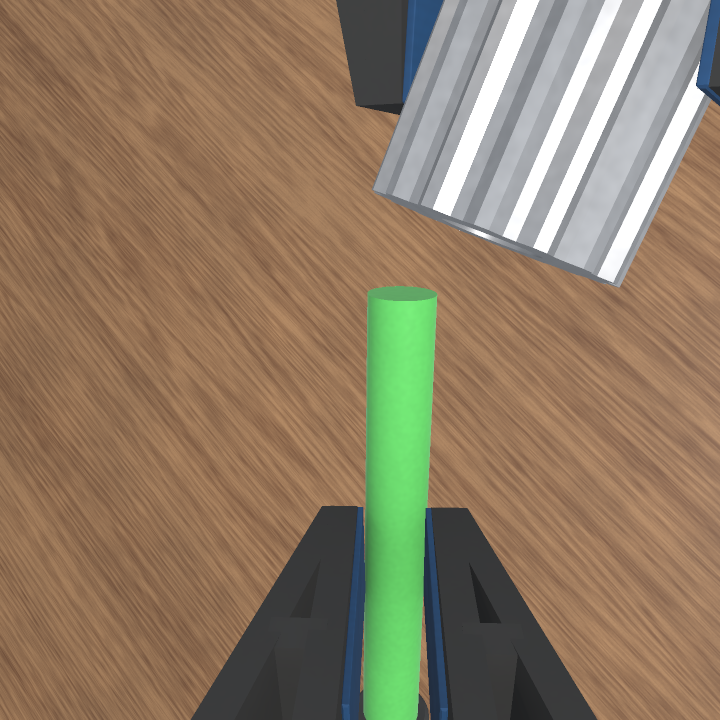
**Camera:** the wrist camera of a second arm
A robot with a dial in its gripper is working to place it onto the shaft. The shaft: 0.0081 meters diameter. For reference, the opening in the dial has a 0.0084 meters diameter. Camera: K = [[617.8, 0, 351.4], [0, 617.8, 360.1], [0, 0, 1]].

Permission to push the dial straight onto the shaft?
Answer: Not yet. Tilt the dial's tail end 20° left and 8° closer to the camera, pivoting on its leading end. Move the dial 8.1 mm left and 20.9 mm farther from the camera. Then guide it straight on.

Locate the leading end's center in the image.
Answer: (491, 238)

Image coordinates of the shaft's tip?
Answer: (402, 293)

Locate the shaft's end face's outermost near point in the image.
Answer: (399, 301)

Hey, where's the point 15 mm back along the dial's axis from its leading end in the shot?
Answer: (575, 43)

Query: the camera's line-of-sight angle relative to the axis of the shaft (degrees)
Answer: 78°

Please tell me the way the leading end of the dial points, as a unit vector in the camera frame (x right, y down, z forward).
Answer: [-0.36, 0.91, 0.22]

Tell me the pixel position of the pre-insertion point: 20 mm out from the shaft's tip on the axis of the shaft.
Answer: (407, 108)

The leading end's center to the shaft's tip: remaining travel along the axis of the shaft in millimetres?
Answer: 9.2 mm

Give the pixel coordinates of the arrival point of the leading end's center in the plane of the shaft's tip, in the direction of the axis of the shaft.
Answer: (483, 350)

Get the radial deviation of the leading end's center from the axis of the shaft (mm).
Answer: 22.4 mm
